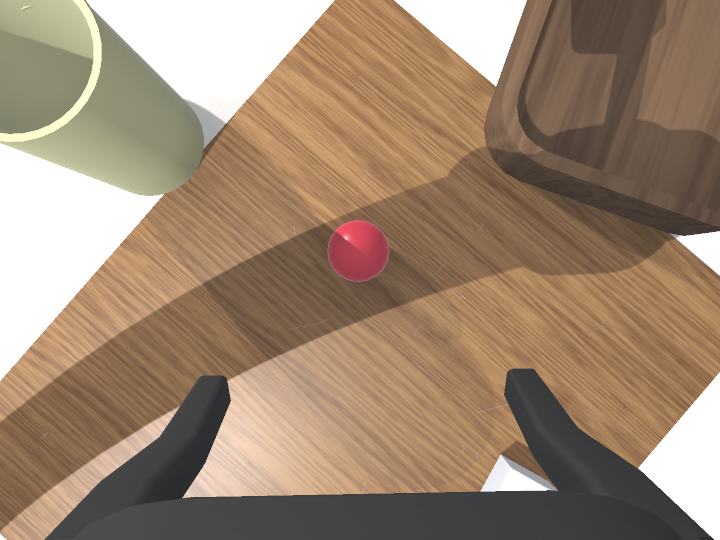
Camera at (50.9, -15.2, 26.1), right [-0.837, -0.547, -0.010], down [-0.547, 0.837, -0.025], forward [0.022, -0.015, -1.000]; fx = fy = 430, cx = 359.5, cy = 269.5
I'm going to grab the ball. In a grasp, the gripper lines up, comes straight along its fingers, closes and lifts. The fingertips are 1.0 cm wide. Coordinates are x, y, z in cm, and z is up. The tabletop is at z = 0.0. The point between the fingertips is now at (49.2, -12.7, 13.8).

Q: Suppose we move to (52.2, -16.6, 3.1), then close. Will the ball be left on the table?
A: Yes.

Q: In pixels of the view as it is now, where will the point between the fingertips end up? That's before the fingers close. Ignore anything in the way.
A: (358, 244)

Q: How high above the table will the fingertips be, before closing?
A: 3.1 cm

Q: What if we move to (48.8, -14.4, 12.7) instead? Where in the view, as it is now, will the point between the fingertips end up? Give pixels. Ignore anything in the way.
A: (408, 337)

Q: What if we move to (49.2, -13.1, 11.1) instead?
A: (373, 356)

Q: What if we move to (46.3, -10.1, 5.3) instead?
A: (385, 421)

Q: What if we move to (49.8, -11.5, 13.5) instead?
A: (325, 406)

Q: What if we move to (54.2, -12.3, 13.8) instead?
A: (212, 300)

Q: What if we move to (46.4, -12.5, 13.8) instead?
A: (446, 447)

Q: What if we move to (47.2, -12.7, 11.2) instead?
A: (414, 400)
